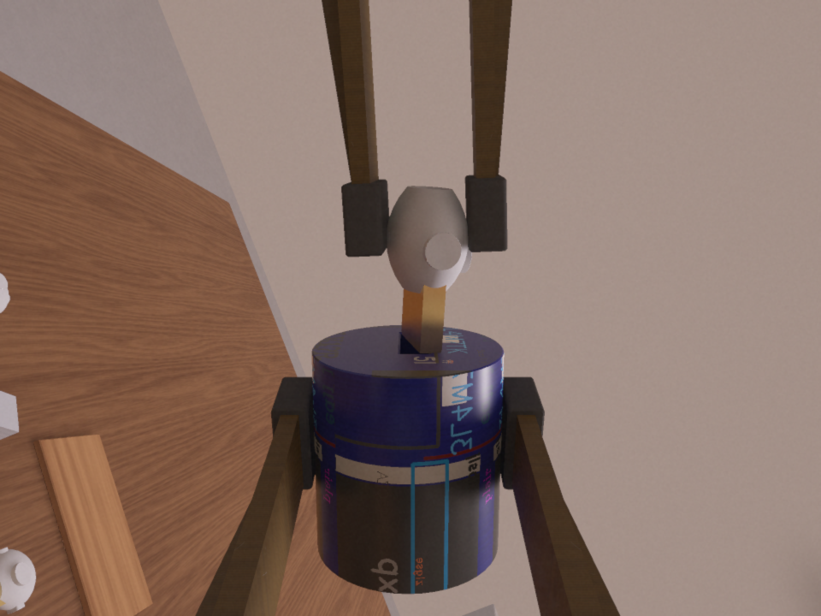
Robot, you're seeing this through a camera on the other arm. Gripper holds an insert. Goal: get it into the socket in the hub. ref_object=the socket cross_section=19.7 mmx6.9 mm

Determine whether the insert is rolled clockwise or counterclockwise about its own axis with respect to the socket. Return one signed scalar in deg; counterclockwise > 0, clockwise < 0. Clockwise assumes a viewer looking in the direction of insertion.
14
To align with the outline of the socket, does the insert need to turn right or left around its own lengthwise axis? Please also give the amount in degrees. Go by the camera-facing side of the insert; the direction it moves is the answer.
left, 14 deg
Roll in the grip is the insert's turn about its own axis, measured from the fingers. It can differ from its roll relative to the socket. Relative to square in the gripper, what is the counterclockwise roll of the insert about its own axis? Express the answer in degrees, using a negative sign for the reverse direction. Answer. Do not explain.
18
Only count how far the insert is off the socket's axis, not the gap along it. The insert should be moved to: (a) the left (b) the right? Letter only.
a
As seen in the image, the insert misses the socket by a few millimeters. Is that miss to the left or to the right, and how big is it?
To the right, 2 mm
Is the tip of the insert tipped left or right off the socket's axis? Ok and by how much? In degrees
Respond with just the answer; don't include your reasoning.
left, 3 deg
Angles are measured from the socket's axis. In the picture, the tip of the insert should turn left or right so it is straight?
right
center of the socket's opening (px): (414,342)
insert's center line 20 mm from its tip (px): (425,262)
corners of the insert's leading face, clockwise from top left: (402,334), (421,334), (440,352), (419,353)
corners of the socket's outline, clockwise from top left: (400,332), (426,332), (429,353), (399,353)
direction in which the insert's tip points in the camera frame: [-0.05, 0.98, 0.21]
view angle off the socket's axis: 75 deg
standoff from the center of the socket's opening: 0 mm
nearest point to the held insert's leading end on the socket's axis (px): (414,341)
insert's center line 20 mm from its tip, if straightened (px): (420,261)
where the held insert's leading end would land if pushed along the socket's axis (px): (420,344)
